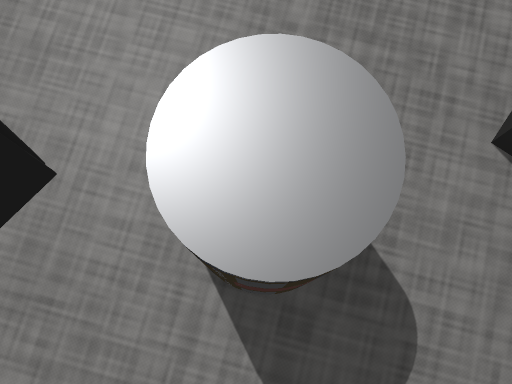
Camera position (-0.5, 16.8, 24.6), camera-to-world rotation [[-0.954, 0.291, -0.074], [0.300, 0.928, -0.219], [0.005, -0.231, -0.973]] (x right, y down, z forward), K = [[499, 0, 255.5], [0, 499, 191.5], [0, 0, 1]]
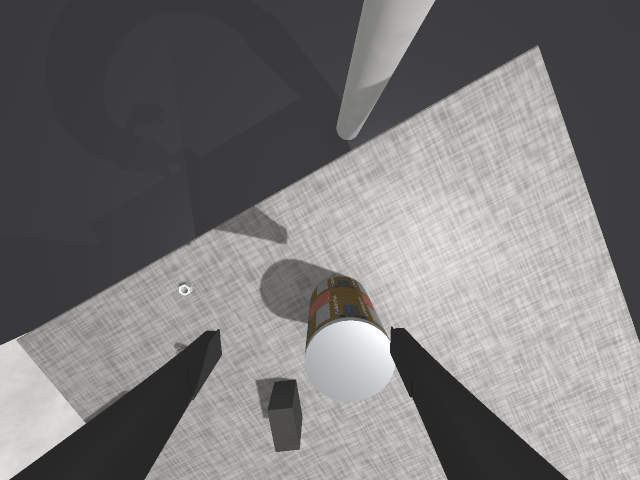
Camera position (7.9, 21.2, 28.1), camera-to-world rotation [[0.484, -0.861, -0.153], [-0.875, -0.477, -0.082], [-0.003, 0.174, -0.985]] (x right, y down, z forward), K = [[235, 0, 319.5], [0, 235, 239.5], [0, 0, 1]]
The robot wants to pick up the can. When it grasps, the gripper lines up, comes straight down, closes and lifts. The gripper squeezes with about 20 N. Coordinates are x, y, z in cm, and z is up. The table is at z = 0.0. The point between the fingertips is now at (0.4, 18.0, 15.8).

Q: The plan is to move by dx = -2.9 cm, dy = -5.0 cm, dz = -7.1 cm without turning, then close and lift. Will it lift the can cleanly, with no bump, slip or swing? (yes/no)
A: yes

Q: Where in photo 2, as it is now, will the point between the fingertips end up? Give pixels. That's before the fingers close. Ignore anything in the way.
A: (343, 343)
